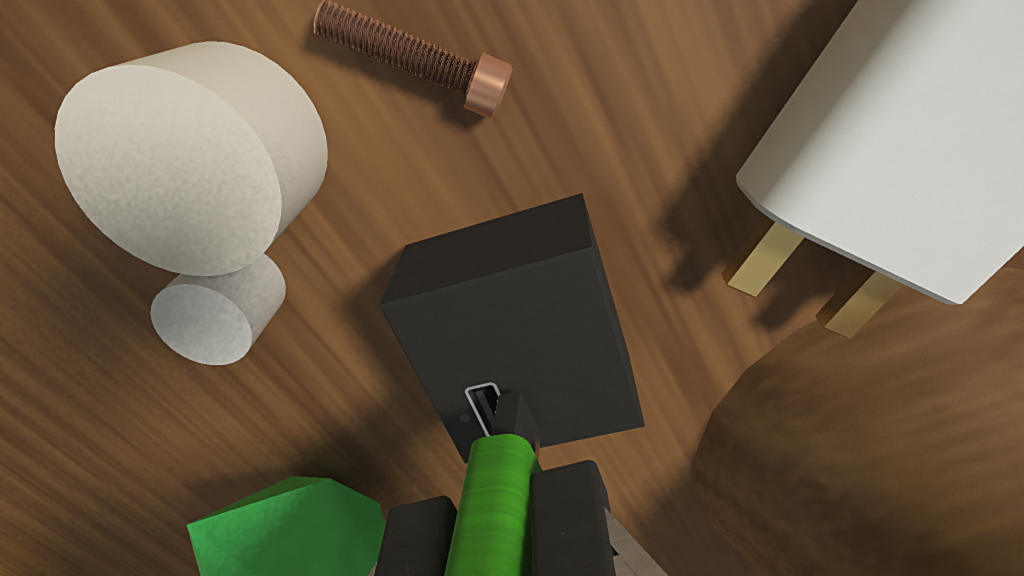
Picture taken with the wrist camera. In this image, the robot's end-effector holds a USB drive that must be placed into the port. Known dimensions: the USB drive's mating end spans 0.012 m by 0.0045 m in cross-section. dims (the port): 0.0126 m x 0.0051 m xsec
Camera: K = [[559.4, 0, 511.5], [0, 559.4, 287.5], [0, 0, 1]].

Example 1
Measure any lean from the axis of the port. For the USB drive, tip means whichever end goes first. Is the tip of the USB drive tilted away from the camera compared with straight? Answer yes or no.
no
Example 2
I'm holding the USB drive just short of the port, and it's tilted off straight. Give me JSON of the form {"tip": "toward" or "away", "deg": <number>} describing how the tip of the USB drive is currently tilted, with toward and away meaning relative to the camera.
{"tip": "toward", "deg": 4.6}
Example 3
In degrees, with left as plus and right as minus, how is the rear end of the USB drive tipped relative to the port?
+3.9°
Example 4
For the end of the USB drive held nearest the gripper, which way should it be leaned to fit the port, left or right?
right
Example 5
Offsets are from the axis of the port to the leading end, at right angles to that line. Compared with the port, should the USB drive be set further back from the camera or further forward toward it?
Further back
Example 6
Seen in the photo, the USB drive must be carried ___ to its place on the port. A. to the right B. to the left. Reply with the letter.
B
